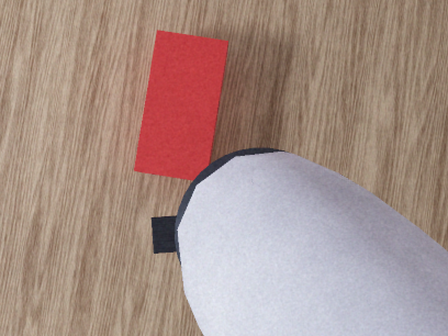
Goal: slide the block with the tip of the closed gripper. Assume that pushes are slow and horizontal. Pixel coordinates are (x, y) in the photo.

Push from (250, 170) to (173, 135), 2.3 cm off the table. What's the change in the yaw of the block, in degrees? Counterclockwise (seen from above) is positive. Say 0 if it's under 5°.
-37
